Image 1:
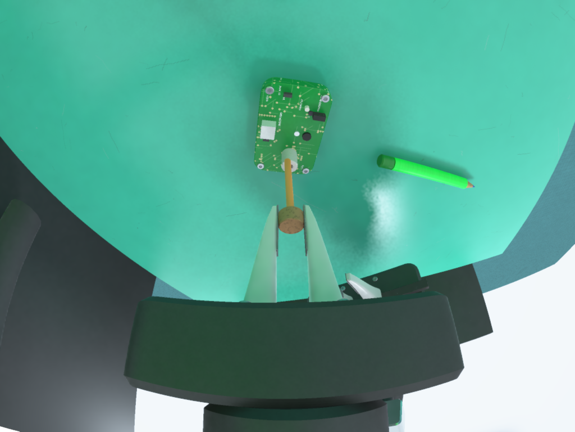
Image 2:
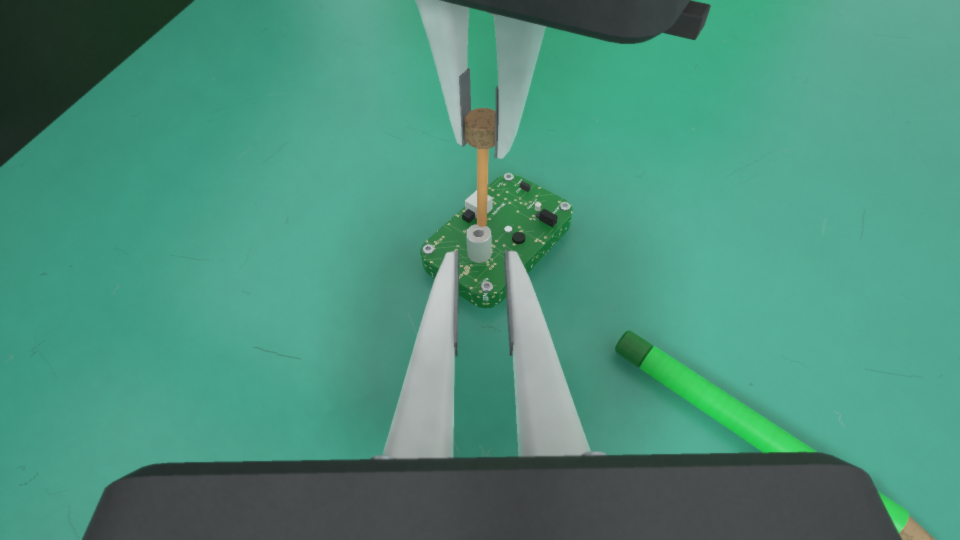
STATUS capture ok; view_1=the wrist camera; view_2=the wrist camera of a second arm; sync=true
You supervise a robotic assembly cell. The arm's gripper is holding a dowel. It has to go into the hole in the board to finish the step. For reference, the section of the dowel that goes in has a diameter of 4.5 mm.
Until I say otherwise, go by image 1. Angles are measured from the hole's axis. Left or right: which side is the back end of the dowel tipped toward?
Right
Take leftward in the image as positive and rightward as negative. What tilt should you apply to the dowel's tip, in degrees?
-2°
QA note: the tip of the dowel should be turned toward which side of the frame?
Right
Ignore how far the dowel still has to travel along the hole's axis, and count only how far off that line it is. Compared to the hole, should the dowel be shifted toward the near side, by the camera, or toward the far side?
Toward the far side, 5.6 mm.
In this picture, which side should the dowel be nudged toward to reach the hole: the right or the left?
It should be nudged toward the right.
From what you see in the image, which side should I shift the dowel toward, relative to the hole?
The right
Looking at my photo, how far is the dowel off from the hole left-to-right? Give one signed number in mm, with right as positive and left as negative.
-1.3 mm
